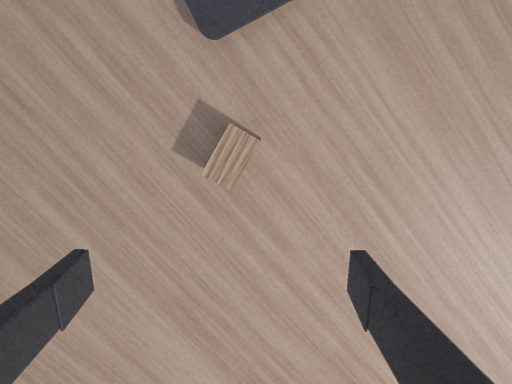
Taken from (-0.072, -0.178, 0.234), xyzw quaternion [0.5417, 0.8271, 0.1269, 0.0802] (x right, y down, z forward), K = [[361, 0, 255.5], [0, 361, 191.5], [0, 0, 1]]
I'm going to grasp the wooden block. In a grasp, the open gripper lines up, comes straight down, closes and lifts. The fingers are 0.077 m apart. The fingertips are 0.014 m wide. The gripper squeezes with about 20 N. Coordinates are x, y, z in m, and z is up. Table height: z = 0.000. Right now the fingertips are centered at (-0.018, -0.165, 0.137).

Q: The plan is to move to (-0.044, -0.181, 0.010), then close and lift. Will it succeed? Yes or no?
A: No

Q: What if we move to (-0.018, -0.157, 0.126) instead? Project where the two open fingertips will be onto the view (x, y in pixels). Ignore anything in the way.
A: (130, 260) and (360, 261)

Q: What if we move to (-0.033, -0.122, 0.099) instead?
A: (246, 230) and (436, 231)

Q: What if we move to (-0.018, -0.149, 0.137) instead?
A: (143, 288) and (395, 289)
